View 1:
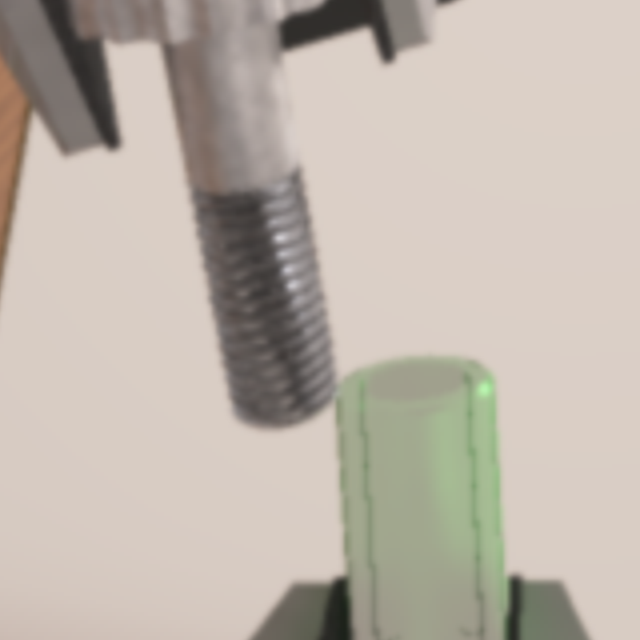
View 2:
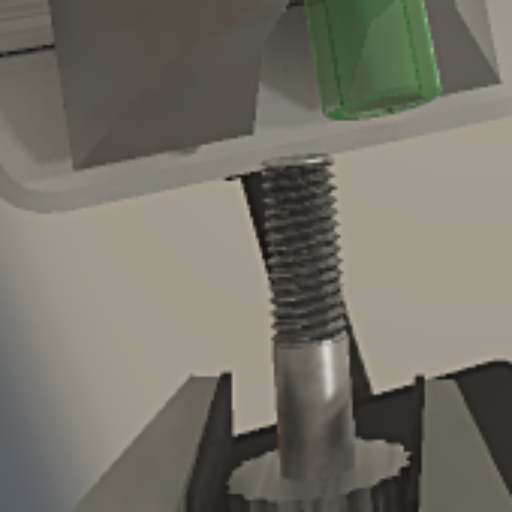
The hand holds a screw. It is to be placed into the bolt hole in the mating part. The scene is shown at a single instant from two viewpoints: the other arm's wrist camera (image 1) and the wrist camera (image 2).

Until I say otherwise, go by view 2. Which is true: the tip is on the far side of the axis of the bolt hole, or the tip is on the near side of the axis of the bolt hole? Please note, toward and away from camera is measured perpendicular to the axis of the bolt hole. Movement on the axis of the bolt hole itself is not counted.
Far side

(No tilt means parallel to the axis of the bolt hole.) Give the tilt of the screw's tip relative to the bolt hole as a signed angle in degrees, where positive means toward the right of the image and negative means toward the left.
+5°

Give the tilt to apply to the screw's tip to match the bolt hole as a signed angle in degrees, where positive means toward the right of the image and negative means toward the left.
-5°

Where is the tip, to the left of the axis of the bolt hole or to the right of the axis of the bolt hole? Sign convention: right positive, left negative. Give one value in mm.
-9.6

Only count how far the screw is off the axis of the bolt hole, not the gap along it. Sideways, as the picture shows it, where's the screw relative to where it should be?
Too far left

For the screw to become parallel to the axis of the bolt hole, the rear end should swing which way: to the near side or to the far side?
Near side
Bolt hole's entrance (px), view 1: (414, 380)
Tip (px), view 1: (286, 399)
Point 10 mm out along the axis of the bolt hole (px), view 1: (407, 254)
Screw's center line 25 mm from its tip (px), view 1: (227, 80)
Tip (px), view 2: (297, 157)
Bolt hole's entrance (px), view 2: (383, 105)
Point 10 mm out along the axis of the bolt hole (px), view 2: (400, 203)
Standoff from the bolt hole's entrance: 2.3 mm
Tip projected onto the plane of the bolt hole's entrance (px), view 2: (294, 135)
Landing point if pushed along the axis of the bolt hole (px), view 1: (288, 430)
